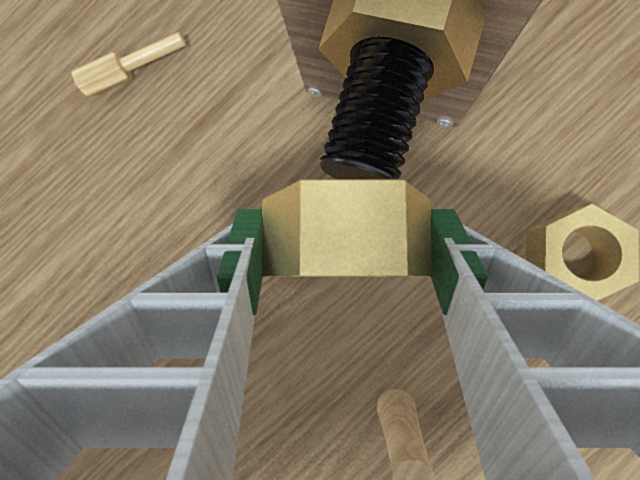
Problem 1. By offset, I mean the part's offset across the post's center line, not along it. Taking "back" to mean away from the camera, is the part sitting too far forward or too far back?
too far forward

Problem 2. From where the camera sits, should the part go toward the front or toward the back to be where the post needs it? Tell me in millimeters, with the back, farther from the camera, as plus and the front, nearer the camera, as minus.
+7 mm

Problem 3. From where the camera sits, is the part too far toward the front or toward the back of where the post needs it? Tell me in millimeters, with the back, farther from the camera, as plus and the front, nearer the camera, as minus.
-7 mm

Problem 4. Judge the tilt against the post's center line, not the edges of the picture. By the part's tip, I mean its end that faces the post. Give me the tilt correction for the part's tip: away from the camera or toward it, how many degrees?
Toward the camera, 3.0°

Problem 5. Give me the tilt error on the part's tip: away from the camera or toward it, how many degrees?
Away from the camera, 3.0°

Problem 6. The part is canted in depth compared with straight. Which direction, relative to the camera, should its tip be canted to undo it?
Toward the camera

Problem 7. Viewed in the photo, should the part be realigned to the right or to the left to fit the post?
Right

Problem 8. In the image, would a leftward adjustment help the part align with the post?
No

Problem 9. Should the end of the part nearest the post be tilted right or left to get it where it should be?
right
